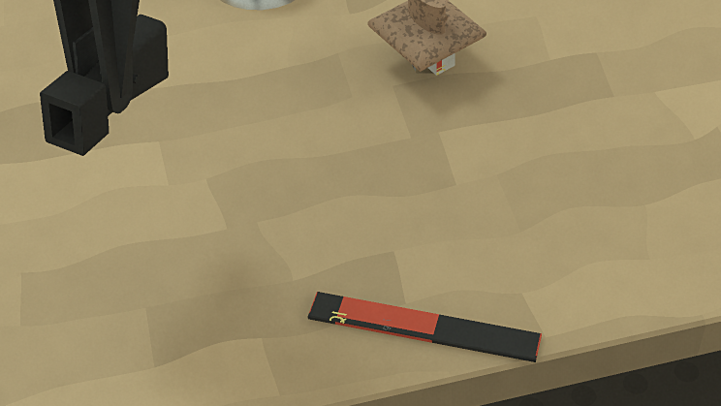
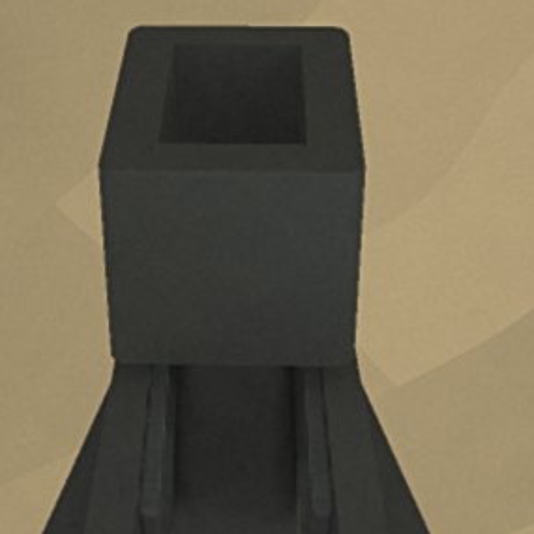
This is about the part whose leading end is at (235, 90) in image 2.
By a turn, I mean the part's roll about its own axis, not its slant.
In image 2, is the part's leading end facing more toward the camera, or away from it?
Toward
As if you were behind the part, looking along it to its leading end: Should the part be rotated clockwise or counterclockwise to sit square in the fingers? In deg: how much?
Clockwise, 1 degree
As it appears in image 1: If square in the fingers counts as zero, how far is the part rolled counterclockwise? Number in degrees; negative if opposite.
-1
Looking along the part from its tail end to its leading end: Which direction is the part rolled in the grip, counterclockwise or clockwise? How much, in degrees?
Counterclockwise, 1 degree
